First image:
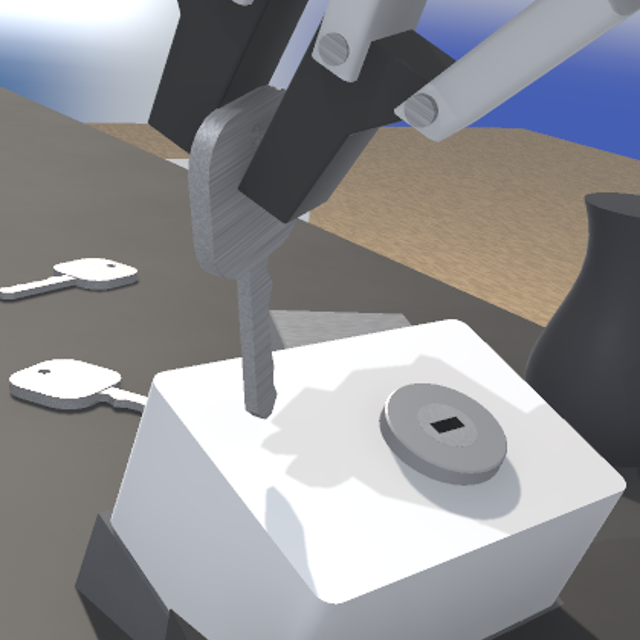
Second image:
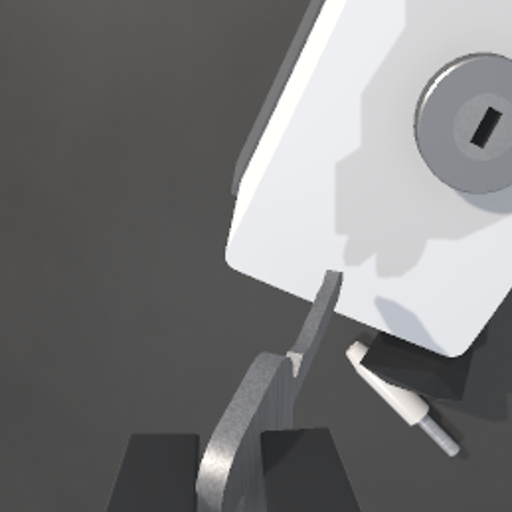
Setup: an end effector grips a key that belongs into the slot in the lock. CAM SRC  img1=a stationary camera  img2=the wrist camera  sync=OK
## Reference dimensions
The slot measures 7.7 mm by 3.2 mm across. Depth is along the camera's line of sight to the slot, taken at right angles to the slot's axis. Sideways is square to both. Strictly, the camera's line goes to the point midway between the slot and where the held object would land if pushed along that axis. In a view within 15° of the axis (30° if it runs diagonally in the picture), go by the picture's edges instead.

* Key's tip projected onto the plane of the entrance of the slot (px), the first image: (259, 422)
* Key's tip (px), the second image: (336, 275)

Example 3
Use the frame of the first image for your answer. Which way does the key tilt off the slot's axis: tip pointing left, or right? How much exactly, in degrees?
Right, 18°

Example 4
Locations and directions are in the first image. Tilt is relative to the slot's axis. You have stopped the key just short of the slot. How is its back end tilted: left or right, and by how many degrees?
Left, 18°
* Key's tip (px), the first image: (262, 414)
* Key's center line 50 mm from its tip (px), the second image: (242, 476)
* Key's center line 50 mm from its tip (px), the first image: (248, 164)
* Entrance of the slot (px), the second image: (486, 127)
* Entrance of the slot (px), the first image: (447, 425)
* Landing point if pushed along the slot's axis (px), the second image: (335, 270)
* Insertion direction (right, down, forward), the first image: [-0.37, 0.78, 0.51]

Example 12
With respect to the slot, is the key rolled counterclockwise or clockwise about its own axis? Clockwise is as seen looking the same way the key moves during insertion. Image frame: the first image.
Counterclockwise
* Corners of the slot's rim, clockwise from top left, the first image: (429, 423), (455, 416), (465, 426), (439, 434)
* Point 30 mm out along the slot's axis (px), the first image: (504, 309)
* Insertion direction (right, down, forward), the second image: [0.14, -0.36, 0.92]

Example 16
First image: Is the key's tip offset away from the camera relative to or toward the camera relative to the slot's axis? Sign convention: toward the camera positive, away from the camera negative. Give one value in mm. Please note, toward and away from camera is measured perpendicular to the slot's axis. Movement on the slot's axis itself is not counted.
23

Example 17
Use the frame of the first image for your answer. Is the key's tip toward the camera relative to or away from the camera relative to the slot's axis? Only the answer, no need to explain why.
Toward

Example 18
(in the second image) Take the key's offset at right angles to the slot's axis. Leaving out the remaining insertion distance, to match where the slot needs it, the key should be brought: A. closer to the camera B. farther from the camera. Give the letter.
A

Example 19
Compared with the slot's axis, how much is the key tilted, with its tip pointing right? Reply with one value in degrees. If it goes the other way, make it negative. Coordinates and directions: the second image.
19

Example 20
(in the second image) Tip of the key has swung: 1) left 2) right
2
